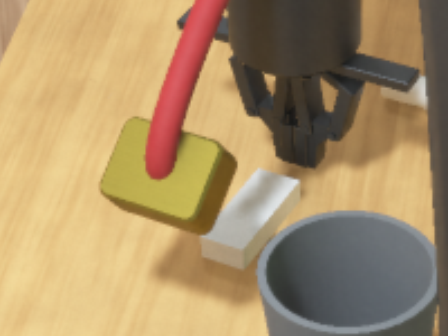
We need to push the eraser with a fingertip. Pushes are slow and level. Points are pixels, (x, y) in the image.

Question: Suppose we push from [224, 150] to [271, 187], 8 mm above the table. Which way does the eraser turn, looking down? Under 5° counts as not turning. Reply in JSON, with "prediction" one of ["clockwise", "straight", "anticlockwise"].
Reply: {"prediction": "clockwise"}
